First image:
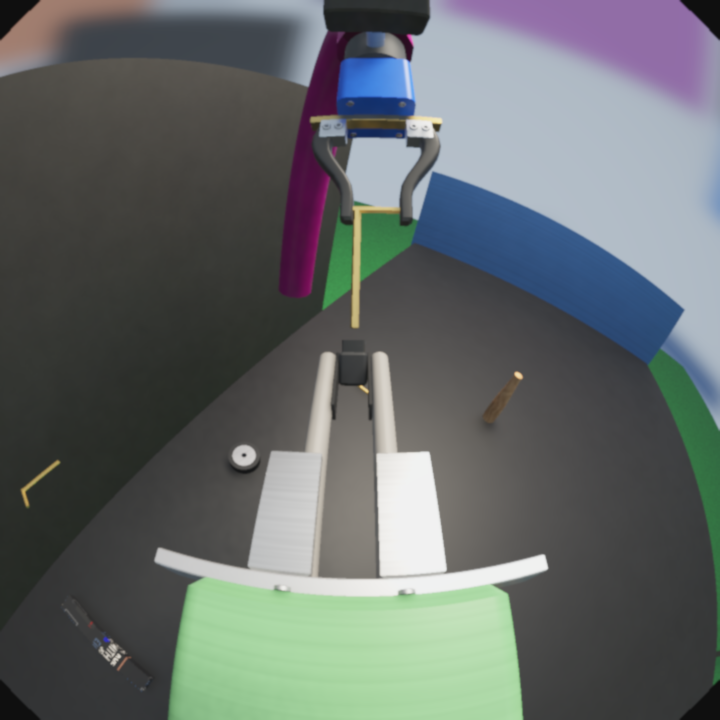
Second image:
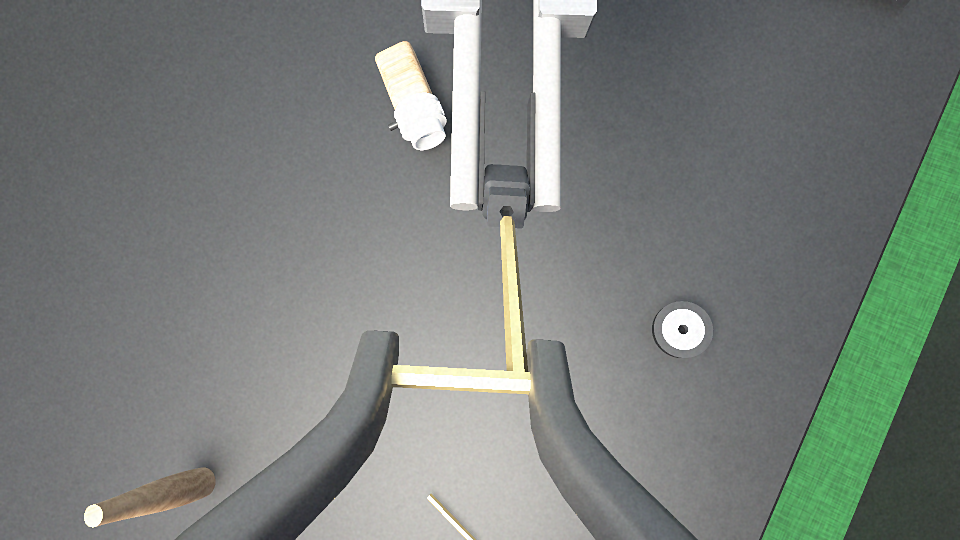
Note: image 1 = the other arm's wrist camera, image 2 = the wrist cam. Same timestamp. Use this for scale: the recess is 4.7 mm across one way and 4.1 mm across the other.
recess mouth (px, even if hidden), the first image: (354, 340)
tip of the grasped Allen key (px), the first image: (354, 328)
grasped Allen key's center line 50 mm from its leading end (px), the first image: (356, 242)
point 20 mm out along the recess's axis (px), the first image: (354, 304)
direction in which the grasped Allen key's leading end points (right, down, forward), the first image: [-0.02, 1.00, -0.01]
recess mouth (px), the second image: (506, 211)
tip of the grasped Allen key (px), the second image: (507, 221)
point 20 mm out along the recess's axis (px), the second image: (508, 241)
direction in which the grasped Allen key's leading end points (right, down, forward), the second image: [0.01, -0.52, 0.85]
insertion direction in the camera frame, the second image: [0.01, -0.52, 0.85]
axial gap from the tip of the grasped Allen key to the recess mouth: 6.9 mm
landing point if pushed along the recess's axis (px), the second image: (506, 211)
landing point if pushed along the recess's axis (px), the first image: (354, 340)
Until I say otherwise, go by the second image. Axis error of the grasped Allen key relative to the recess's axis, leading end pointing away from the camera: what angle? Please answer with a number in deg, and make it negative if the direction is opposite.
0
